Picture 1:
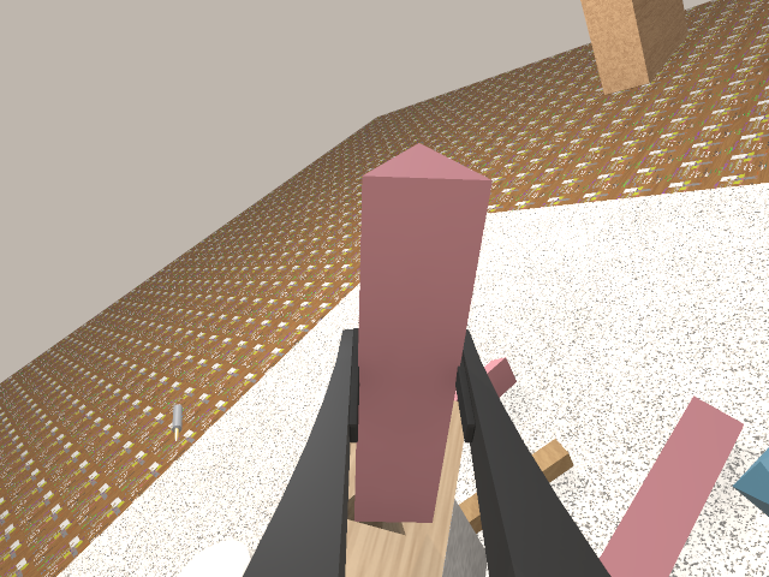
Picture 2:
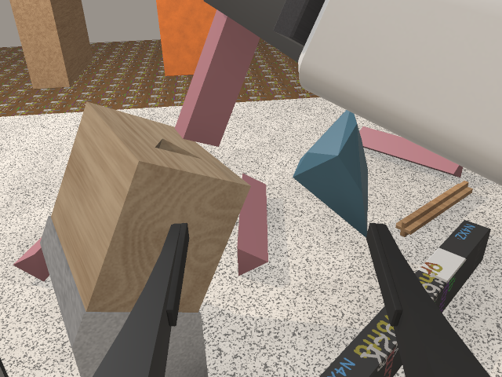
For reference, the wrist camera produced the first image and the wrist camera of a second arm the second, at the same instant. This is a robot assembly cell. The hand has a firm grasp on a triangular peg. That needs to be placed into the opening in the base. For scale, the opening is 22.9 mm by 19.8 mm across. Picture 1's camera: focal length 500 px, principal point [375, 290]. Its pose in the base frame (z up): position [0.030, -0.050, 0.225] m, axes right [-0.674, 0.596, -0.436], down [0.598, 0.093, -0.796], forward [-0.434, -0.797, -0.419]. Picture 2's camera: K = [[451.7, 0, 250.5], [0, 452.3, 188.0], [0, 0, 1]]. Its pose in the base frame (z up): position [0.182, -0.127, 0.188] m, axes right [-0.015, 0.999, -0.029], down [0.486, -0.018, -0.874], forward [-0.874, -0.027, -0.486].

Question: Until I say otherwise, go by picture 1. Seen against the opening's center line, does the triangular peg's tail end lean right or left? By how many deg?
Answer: 1° right
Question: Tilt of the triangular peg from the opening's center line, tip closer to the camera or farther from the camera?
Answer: closer
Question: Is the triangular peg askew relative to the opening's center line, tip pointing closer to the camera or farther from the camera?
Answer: closer
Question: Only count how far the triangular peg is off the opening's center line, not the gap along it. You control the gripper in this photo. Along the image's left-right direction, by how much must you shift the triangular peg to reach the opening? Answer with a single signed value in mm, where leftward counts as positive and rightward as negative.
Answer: +5.6 mm
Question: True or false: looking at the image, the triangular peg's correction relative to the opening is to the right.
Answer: False
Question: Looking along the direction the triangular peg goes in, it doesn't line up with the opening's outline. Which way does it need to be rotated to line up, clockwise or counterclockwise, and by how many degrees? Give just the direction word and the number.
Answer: clockwise 16
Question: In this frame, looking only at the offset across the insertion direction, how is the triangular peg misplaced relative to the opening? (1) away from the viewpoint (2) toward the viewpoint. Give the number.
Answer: 2
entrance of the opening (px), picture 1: [373, 504]
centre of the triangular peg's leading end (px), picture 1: [392, 501]
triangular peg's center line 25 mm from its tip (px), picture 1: [398, 445]
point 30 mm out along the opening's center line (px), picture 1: [375, 442]
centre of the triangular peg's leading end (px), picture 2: [192, 138]
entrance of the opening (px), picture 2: [173, 148]
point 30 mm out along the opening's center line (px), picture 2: [197, 82]
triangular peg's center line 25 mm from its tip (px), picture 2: [212, 83]
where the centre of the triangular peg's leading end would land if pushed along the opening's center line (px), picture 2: [186, 152]
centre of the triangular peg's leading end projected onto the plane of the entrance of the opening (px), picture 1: [392, 514]
